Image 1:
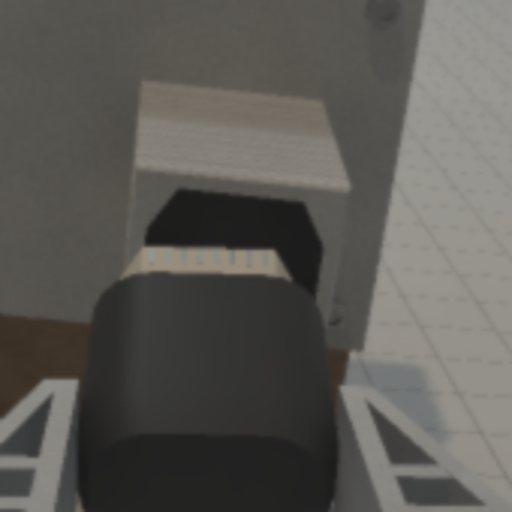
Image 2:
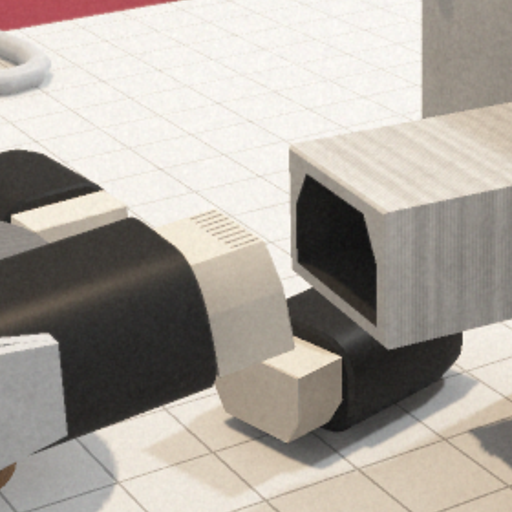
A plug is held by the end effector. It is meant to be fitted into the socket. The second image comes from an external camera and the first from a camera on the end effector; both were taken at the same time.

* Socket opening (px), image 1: (233, 248)
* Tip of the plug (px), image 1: (206, 299)
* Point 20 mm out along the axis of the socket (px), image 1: (240, 313)
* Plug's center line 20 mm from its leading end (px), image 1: (206, 395)
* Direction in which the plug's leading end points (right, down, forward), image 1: [0.01, -0.55, 0.84]
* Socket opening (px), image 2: (334, 243)
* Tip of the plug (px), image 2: (250, 272)
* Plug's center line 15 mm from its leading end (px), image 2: (133, 313)
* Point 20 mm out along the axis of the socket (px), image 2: (179, 277)
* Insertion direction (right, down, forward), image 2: [0.90, -0.17, 0.40]
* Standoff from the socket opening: 10 mm
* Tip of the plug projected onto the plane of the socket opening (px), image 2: (323, 256)
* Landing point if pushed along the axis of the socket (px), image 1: (204, 268)
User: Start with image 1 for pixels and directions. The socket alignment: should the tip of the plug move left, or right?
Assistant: Right
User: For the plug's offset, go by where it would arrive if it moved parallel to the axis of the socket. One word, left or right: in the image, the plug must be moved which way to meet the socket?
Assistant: right
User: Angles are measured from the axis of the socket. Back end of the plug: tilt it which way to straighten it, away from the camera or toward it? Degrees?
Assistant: Toward the camera, 7.2°
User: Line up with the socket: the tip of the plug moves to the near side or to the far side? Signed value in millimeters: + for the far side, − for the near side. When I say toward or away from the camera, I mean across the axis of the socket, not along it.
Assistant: -2
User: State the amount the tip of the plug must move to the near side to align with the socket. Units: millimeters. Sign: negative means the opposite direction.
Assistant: 2
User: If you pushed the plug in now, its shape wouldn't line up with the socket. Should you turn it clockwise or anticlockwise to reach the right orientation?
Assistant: Turn it clockwise.
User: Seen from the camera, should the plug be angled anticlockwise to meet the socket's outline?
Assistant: No
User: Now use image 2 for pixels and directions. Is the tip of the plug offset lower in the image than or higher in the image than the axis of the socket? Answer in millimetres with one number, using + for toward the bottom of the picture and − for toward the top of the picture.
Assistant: 1
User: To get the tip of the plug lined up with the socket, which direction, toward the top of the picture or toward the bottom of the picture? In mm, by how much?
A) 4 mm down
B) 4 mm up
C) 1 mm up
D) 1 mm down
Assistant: C
